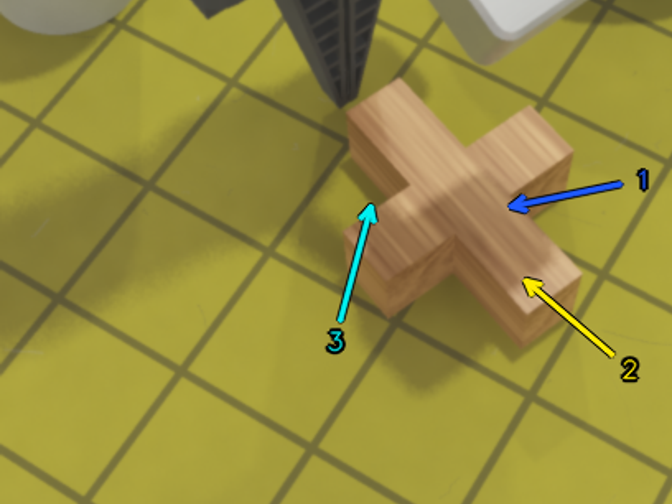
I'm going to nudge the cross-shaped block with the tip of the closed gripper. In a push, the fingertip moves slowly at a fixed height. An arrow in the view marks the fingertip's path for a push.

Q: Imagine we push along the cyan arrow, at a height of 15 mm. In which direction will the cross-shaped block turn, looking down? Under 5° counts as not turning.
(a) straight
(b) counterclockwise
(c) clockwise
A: c
